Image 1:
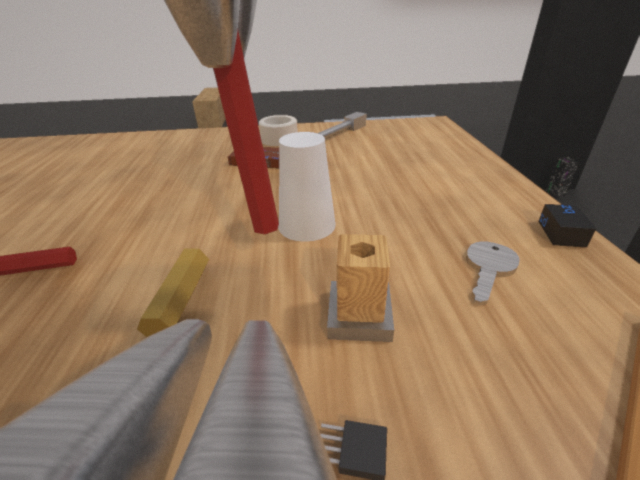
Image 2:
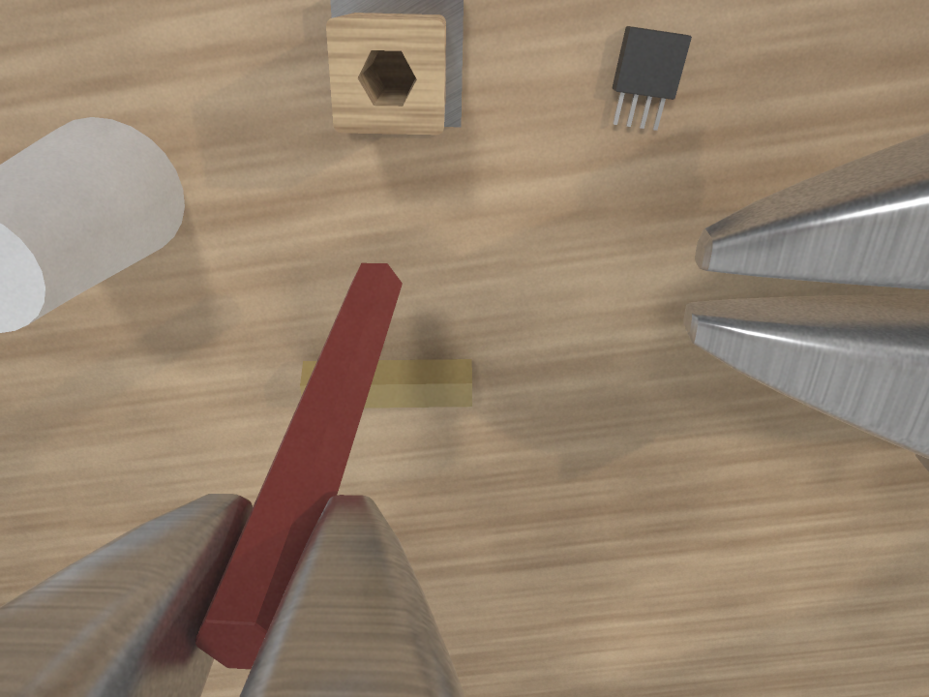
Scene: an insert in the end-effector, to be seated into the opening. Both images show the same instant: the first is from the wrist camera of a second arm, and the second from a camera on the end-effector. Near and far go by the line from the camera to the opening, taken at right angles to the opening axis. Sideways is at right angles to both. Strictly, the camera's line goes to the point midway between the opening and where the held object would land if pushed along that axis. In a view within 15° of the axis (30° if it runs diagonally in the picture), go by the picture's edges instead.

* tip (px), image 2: x=377, y=282
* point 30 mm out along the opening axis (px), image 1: x=365, y=182
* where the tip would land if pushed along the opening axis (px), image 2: x=380, y=269
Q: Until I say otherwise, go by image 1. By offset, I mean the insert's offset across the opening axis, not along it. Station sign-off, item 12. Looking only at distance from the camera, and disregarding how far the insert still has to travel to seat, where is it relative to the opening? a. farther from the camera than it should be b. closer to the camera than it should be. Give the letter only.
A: a
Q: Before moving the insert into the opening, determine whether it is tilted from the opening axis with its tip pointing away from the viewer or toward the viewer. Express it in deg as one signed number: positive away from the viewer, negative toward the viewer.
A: -6
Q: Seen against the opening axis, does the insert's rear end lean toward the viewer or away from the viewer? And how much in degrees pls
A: 6° away
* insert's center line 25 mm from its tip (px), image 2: x=351, y=350
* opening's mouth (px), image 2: x=387, y=78
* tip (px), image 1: x=267, y=228
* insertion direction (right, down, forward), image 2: [-0.02, -0.49, 0.87]
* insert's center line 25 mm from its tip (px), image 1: x=253, y=170
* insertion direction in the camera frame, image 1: [0.02, 0.82, 0.57]
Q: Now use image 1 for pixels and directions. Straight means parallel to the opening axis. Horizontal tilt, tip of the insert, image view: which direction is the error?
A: Right
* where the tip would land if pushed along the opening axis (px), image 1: x=269, y=243
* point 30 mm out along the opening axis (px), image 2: x=370, y=102
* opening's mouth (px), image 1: x=362, y=249
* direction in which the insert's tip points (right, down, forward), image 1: [0.13, 0.87, 0.48]
